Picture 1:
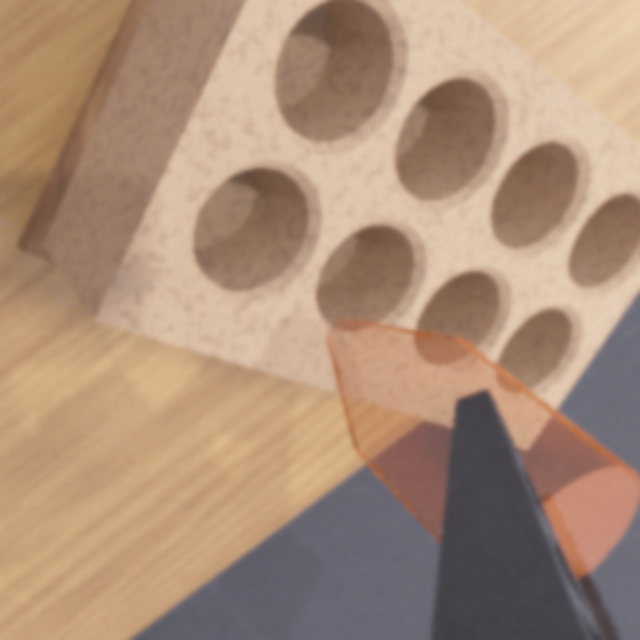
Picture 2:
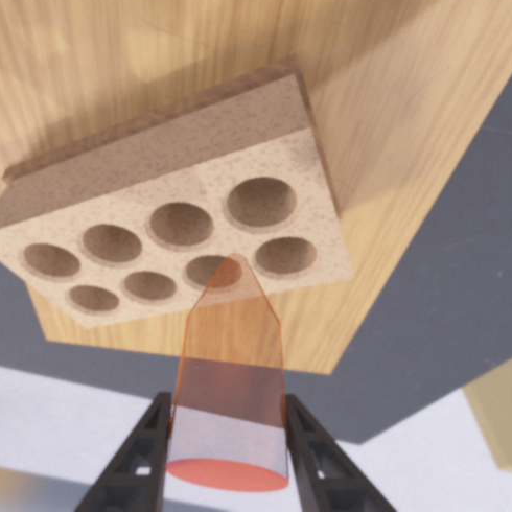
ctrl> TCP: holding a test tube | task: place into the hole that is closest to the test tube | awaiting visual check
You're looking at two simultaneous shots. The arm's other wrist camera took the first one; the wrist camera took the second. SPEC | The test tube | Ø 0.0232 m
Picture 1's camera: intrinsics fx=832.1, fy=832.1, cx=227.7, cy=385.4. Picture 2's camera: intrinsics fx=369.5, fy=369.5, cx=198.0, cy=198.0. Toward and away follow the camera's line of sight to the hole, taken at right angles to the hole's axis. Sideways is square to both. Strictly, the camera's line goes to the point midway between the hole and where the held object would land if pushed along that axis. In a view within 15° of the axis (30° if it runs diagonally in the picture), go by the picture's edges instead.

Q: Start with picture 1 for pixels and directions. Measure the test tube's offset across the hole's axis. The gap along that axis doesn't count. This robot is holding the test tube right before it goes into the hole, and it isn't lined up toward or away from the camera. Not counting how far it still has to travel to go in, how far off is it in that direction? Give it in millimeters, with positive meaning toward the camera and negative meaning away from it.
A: -9 mm

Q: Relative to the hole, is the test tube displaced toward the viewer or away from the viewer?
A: Away from the viewer

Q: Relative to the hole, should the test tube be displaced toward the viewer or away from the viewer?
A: Toward the viewer

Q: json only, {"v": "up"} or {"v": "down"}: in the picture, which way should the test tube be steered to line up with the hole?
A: {"v": "up"}

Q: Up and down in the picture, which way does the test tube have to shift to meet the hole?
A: Up

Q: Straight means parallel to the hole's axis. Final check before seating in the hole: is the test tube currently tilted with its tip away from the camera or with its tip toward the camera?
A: It is tilted with its tip 2.9° toward the camera.
